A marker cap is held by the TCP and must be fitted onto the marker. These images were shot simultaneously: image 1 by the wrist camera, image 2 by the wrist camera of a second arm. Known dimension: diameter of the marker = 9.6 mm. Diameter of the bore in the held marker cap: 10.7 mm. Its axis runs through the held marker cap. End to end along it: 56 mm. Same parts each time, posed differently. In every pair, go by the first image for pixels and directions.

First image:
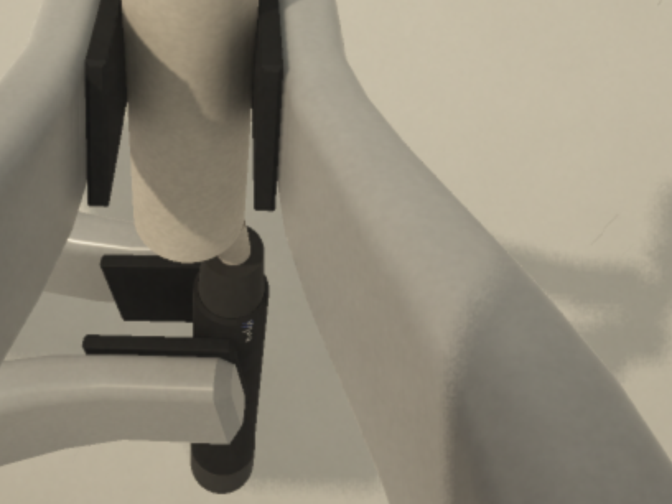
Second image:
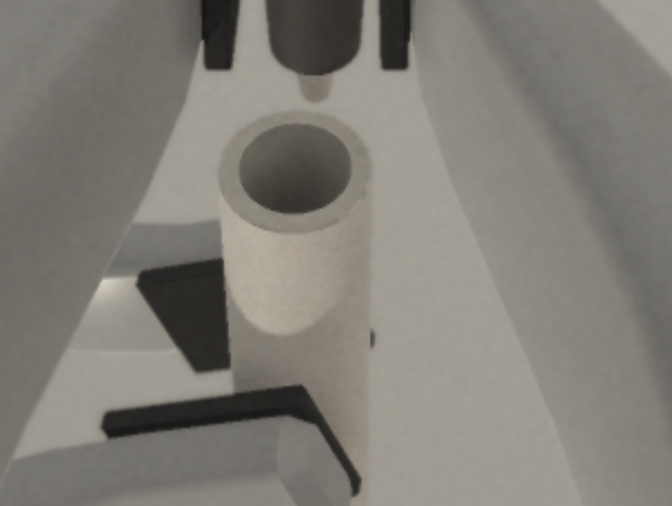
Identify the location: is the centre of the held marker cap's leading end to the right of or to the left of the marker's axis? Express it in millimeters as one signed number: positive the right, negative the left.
-6.1
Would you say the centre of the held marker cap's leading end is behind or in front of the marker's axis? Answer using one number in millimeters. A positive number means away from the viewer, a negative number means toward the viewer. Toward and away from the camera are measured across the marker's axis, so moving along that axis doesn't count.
-1.3
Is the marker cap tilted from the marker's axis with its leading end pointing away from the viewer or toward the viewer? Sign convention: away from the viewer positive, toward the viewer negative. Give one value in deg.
0
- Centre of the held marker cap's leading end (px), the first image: (189, 214)
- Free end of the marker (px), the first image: (234, 222)

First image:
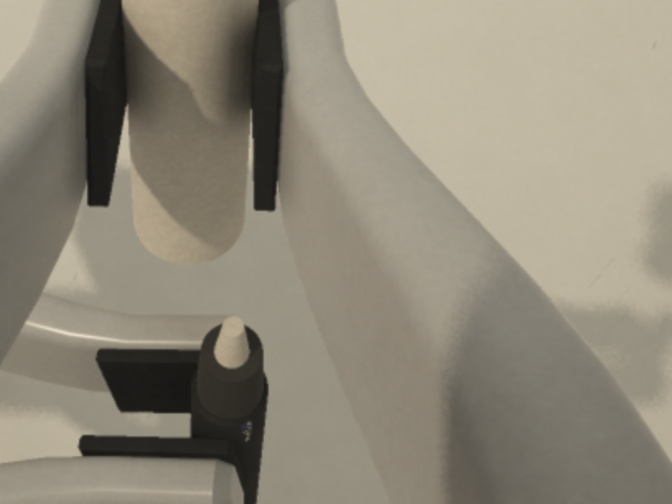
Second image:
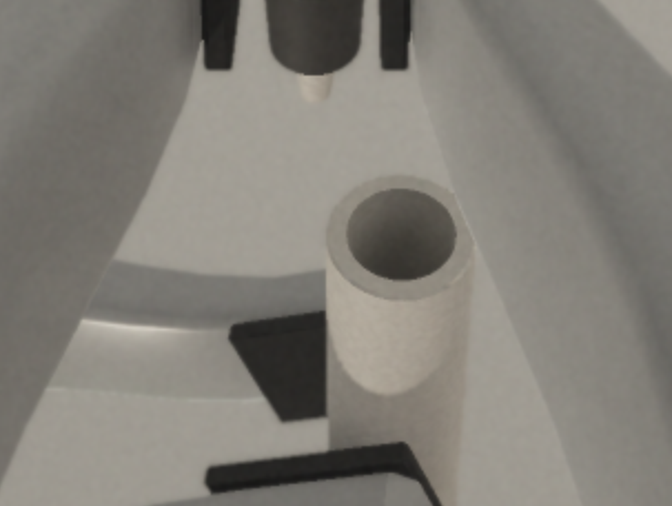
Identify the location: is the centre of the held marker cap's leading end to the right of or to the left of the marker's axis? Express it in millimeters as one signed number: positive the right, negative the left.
-6.3
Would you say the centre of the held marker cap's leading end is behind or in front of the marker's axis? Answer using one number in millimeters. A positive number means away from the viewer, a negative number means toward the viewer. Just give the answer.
8.8
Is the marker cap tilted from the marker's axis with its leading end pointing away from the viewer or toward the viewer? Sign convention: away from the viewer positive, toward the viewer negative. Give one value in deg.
0
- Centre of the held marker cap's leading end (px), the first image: (189, 216)
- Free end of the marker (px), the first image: (233, 326)

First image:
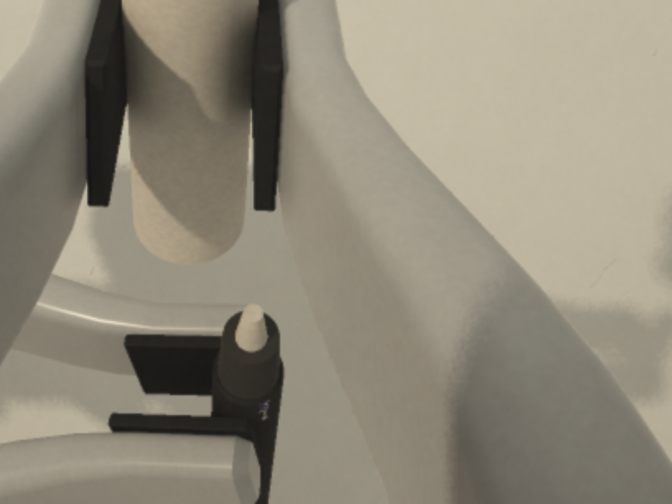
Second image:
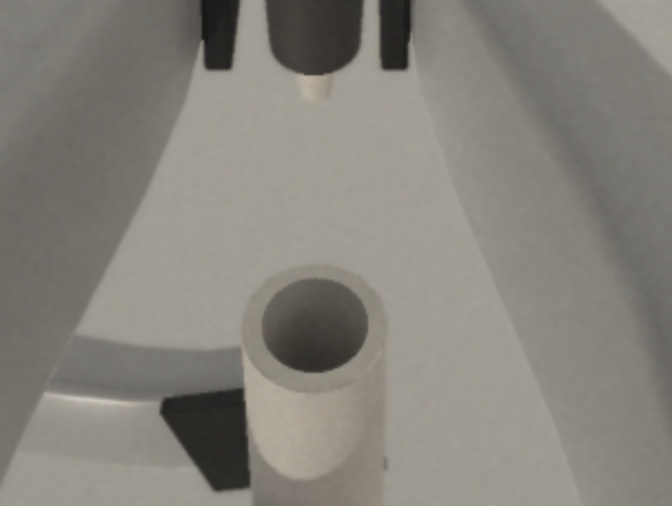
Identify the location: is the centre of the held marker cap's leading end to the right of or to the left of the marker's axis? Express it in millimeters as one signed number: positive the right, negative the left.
-9.4
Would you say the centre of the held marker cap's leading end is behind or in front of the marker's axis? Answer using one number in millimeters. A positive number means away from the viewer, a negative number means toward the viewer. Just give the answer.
0.6
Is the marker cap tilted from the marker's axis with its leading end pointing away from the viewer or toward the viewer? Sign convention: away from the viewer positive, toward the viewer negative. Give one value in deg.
0
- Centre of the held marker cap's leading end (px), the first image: (189, 216)
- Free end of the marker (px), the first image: (253, 313)

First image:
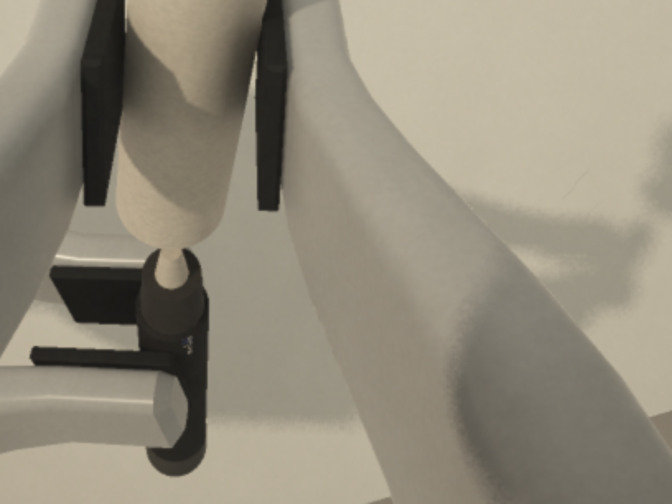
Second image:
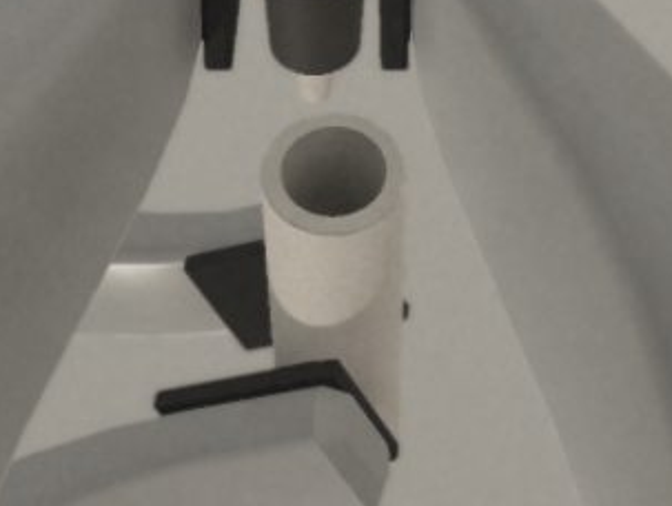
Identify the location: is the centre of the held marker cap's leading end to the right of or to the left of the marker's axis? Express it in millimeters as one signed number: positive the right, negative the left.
0.2
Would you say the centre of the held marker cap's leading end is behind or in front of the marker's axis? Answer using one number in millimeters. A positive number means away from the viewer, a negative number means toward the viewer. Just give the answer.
1.6
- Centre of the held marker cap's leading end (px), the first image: (170, 199)
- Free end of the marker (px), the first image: (171, 250)

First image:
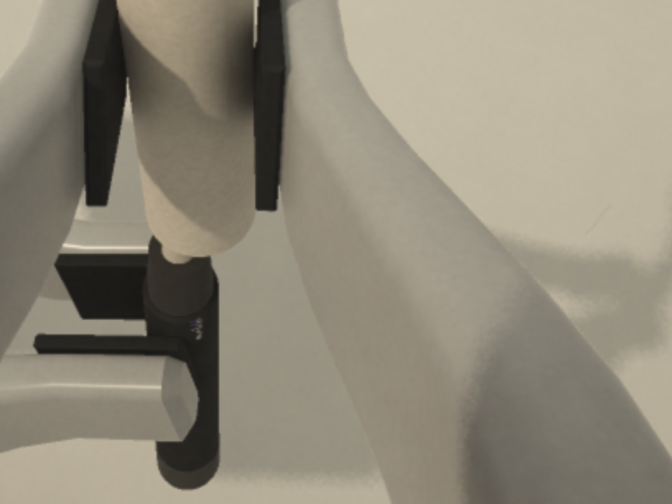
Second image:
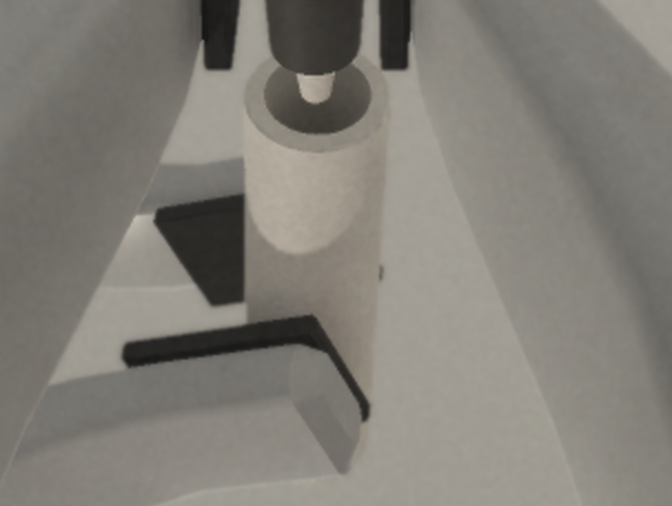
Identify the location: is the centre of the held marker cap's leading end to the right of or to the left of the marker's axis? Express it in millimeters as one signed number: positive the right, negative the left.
3.2
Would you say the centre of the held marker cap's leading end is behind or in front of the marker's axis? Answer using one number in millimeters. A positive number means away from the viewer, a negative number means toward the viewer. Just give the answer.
-0.5
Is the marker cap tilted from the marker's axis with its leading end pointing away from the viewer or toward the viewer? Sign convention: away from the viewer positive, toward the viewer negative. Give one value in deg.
1
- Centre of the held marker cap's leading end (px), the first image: (201, 207)
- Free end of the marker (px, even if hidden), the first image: (177, 221)

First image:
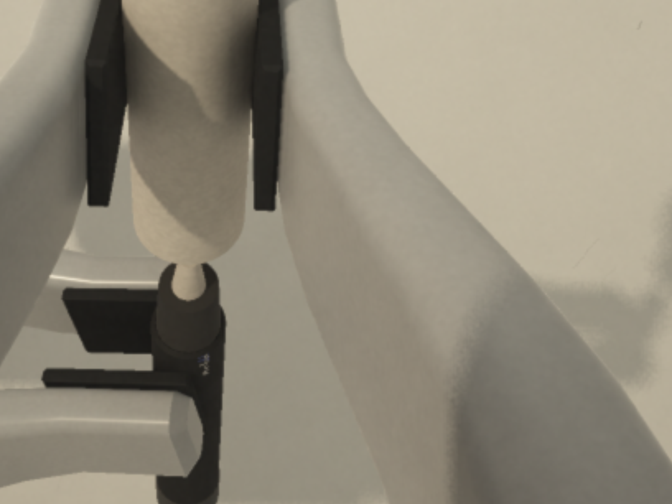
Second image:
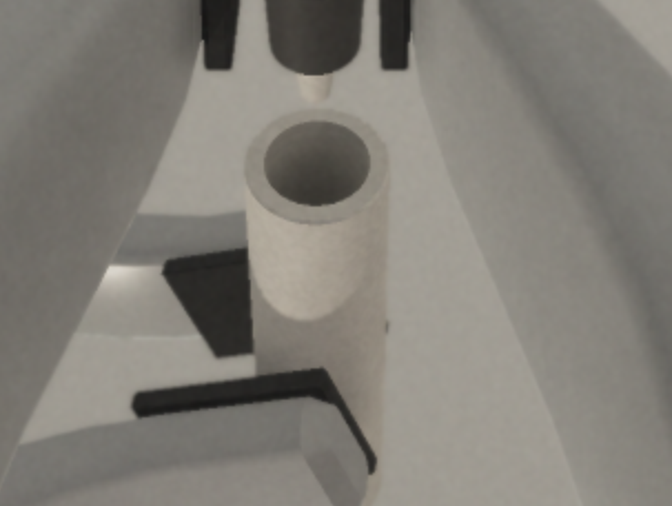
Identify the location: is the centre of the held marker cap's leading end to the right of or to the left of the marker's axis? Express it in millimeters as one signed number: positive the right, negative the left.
0.0
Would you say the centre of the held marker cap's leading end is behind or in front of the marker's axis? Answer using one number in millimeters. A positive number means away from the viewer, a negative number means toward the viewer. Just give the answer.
0.0
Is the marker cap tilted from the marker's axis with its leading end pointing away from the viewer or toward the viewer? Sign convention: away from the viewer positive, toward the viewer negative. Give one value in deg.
0
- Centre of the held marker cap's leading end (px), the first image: (189, 216)
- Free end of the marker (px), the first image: (188, 258)
